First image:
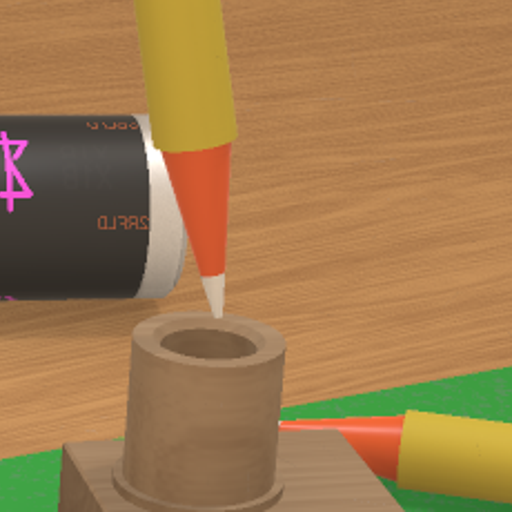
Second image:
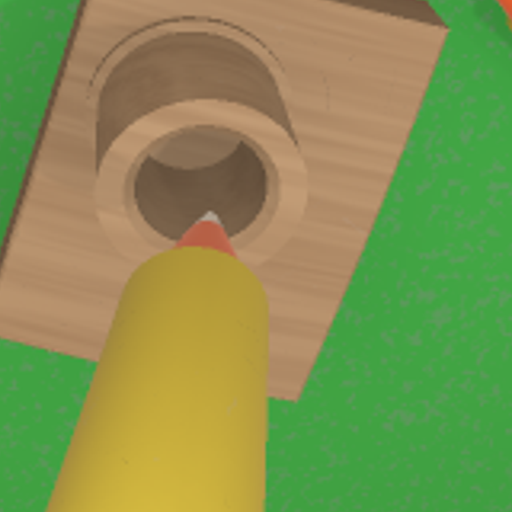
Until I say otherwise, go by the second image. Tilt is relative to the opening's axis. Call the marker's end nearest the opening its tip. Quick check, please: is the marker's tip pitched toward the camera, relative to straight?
No

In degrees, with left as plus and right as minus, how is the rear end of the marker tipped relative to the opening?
+6°

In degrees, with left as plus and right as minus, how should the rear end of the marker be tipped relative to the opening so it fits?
-6°

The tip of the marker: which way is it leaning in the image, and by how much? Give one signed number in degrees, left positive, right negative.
-6°

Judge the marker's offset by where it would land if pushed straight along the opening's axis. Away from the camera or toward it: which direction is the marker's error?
Away from the camera.

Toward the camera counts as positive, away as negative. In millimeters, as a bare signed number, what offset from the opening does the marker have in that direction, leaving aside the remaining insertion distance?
-2
